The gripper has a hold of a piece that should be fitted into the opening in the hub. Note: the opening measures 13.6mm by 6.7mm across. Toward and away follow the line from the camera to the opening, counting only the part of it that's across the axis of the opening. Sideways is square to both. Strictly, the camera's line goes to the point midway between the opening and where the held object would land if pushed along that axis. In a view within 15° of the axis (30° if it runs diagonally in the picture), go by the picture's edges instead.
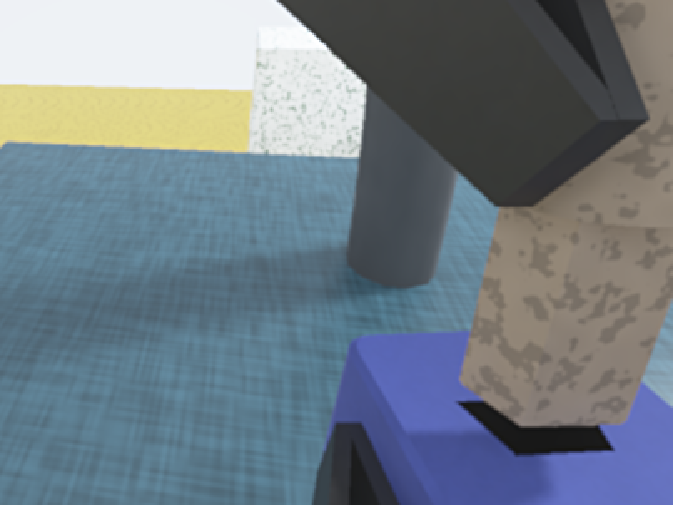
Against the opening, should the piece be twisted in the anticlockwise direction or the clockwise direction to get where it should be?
anticlockwise
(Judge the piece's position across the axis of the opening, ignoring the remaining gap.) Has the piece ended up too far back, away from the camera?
No
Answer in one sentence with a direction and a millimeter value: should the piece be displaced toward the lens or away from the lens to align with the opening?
It should be displaced 2.0 mm away from the lens.
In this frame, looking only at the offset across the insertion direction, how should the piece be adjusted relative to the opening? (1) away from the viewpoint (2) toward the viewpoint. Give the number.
1
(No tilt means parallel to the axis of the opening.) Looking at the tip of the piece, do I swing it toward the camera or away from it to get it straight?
Away
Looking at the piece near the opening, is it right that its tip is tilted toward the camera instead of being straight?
Yes
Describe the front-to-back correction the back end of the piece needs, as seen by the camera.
Leaning toward the camera
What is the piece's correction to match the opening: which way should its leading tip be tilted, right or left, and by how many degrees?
Left, 7 degrees
